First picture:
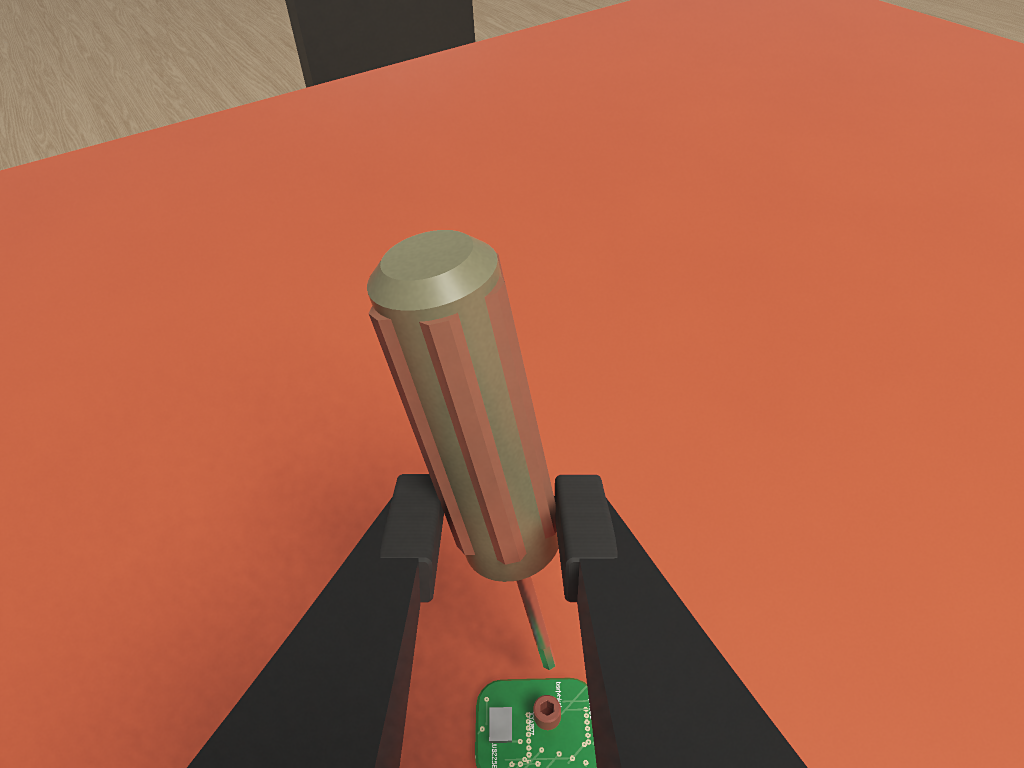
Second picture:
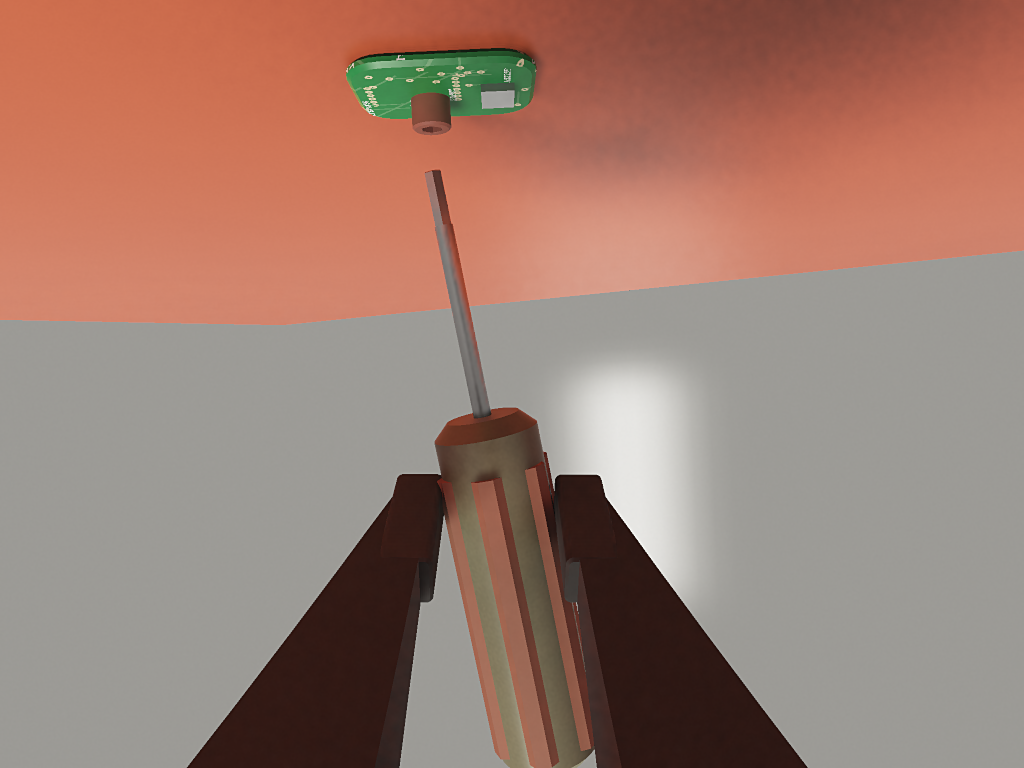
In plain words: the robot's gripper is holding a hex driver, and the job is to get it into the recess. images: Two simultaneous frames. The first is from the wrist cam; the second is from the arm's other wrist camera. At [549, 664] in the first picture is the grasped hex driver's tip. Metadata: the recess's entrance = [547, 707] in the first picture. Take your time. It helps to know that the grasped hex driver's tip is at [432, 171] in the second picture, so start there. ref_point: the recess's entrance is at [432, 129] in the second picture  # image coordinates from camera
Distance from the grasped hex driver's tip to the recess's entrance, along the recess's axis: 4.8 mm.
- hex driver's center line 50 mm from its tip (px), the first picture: [511, 538]
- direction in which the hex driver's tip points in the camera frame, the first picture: [0.19, 0.76, 0.63]
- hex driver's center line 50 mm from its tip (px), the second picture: [486, 434]
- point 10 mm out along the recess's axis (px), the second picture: [435, 188]
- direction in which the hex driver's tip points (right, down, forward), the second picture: [-0.19, -0.97, -0.11]
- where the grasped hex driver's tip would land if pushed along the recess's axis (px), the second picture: [431, 145]
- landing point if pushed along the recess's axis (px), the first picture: [549, 672]
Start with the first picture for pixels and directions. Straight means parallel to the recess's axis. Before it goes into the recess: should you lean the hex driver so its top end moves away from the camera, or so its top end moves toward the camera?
toward
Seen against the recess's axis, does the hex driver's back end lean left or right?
left
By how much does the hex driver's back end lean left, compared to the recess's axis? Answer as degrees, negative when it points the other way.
8
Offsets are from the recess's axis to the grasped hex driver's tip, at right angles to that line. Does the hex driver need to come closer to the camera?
Yes.
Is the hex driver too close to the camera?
No.
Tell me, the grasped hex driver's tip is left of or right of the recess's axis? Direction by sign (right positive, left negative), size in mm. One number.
0.8
